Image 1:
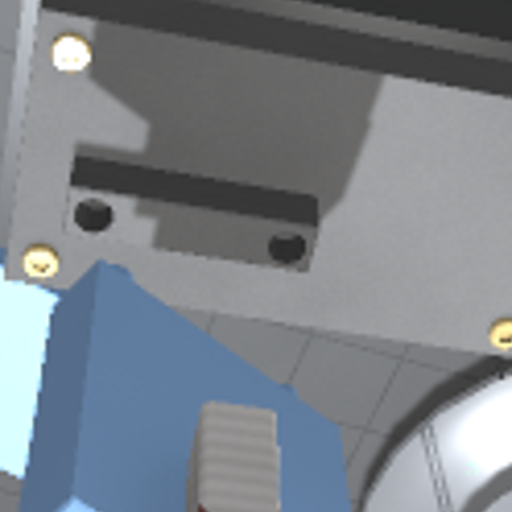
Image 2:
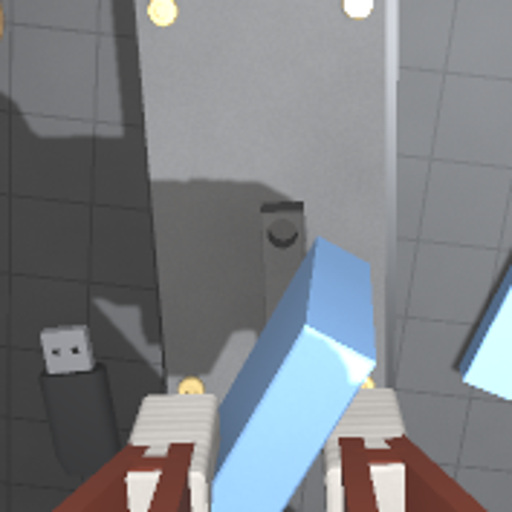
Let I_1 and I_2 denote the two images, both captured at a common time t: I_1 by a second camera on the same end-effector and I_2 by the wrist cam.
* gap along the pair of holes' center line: 25.7 mm
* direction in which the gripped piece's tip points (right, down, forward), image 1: [-0.09, -0.53, 0.84]
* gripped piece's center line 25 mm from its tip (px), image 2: (275,393)
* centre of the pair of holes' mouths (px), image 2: (285,305)
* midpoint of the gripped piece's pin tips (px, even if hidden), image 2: (285,339)
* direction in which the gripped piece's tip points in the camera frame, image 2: [0.06, -0.35, 0.93]
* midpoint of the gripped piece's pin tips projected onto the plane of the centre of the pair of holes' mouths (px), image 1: (203,238)
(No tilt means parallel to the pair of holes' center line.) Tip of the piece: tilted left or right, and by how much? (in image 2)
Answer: Right by 2°
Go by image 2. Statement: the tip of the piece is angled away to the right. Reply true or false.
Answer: true
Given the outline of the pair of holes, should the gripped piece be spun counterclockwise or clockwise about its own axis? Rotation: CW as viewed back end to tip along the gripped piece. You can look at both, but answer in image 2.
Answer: counterclockwise
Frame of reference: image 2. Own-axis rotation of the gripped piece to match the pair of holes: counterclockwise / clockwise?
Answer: counterclockwise
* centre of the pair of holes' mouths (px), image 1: (191,232)
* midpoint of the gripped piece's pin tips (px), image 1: (201,338)
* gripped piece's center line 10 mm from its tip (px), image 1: (201,380)
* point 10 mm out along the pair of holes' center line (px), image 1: (190,268)
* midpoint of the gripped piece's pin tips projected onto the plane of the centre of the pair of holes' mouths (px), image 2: (288,296)
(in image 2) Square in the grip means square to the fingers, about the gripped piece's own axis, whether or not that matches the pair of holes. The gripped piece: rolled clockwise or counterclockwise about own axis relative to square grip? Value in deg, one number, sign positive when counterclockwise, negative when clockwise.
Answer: -31
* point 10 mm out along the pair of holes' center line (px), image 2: (283,321)
